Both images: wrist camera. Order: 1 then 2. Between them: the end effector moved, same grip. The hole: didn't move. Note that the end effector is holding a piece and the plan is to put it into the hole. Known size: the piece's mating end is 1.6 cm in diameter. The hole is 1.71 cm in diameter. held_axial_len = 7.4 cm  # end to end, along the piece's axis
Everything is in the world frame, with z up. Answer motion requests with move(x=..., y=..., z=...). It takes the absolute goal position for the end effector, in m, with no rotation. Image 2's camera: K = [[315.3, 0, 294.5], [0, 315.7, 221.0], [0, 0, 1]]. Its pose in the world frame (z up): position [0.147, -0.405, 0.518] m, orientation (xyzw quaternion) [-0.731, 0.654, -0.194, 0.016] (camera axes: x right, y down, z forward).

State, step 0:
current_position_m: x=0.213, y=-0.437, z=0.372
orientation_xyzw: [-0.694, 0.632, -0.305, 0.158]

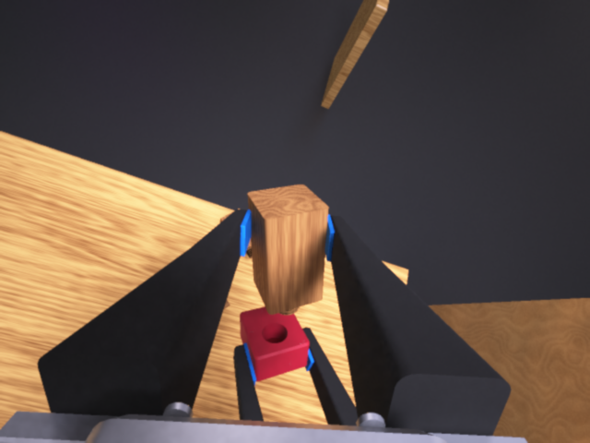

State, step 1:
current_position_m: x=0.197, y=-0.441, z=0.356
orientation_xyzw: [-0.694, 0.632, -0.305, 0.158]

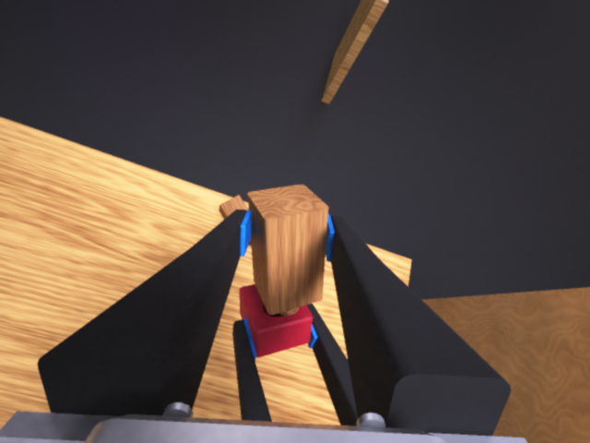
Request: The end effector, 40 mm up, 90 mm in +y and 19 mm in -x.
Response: move(x=0.178, y=-0.351, z=0.396)
